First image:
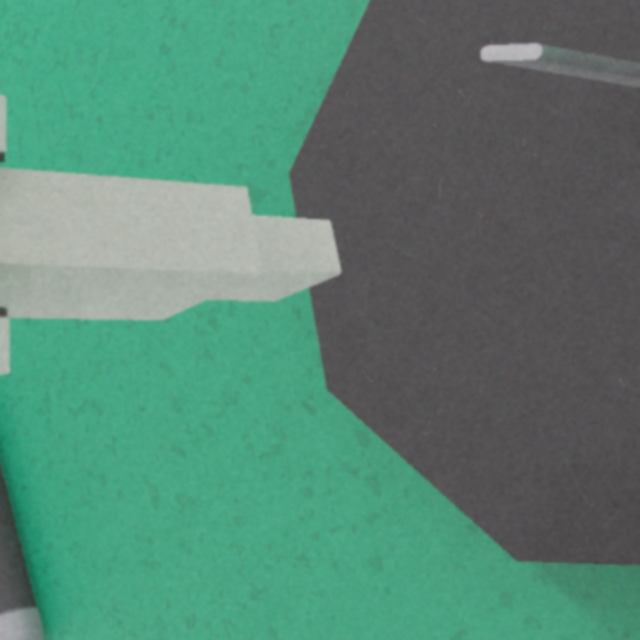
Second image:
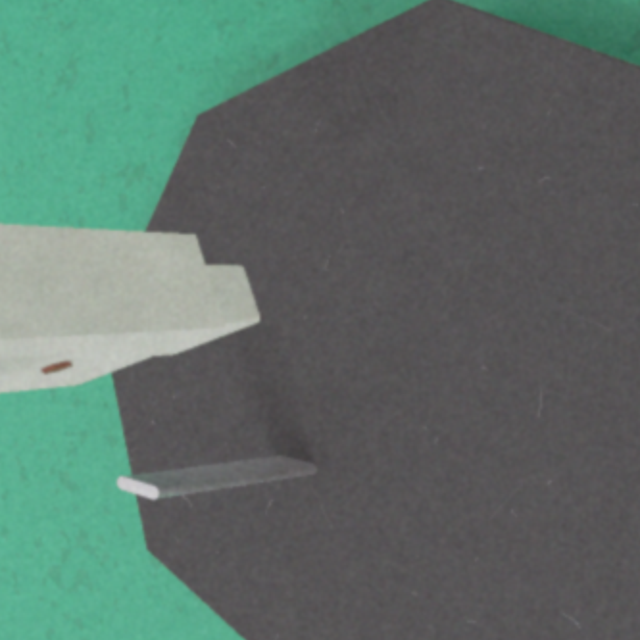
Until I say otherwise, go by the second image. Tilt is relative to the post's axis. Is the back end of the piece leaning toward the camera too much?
Yes

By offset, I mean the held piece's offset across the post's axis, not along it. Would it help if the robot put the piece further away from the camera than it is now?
Yes

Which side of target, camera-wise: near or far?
Near.

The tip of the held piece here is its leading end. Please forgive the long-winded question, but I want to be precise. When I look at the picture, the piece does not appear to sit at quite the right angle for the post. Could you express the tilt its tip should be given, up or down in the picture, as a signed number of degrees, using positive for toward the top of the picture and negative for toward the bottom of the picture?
-2°

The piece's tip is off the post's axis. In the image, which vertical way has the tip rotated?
Up

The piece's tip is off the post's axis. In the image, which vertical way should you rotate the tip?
Down

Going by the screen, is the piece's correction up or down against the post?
The correction is down on the screen.

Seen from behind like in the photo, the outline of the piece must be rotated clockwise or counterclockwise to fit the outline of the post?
clockwise
